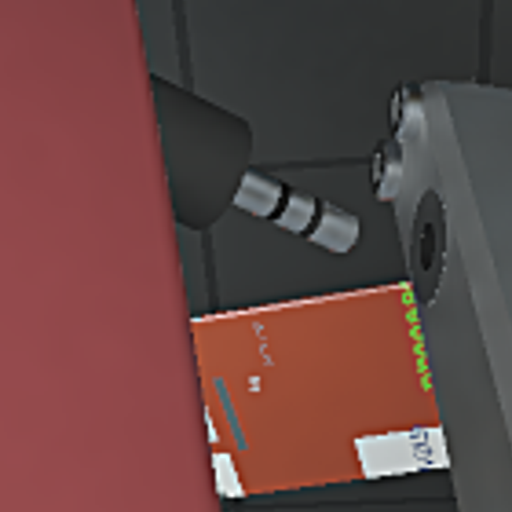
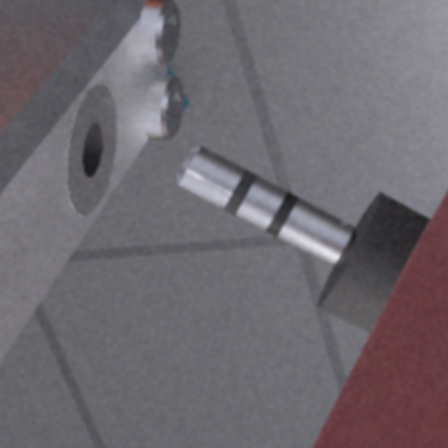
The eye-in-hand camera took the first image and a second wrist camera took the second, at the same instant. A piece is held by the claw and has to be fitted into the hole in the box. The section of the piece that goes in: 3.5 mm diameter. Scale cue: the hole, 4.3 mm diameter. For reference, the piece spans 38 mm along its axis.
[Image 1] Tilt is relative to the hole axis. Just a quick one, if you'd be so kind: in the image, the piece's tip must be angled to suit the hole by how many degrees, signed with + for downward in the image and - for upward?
-16°
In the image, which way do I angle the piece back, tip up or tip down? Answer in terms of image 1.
Tip up
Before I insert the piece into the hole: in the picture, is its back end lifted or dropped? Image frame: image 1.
Lifted
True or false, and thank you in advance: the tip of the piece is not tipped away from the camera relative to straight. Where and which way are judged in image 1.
False
